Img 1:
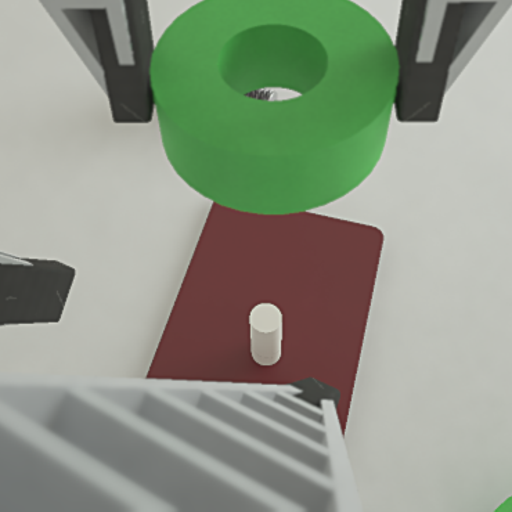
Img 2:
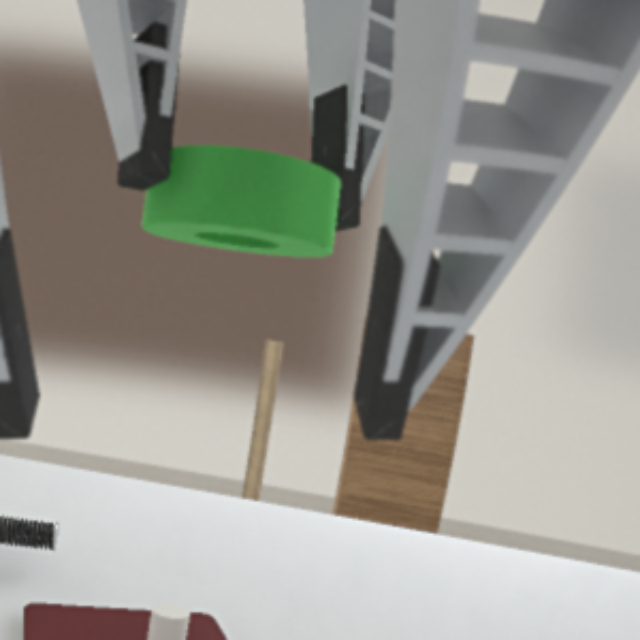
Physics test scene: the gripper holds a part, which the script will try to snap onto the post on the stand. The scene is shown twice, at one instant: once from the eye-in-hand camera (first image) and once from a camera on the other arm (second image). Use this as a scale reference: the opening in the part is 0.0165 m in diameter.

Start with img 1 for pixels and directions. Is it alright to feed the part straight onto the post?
Yes. It's lined up and straight, so guide it straight on.
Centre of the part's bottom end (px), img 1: (272,123)
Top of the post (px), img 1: (265,317)
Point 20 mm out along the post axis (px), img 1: (265,278)
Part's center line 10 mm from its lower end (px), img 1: (272,79)
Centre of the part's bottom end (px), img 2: (236,240)
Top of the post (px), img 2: (171,610)
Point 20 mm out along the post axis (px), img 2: (184,520)
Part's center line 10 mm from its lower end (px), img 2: (242,190)
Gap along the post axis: 77 mm
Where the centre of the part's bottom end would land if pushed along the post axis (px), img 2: (183,615)
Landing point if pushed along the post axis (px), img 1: (271,328)
